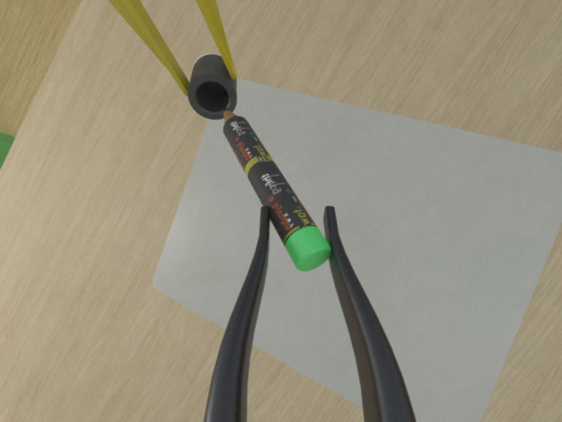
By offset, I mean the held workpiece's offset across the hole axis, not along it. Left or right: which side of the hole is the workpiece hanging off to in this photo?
right

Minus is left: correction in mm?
-8.7 mm

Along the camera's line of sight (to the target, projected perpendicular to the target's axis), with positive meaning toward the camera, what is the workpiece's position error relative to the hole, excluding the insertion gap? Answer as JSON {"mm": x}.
{"mm": -1.8}

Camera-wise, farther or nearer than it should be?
Farther

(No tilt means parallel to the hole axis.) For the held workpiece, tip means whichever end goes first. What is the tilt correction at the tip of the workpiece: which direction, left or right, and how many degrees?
Right, 18°

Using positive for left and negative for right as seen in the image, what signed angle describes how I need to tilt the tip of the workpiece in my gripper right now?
-18°
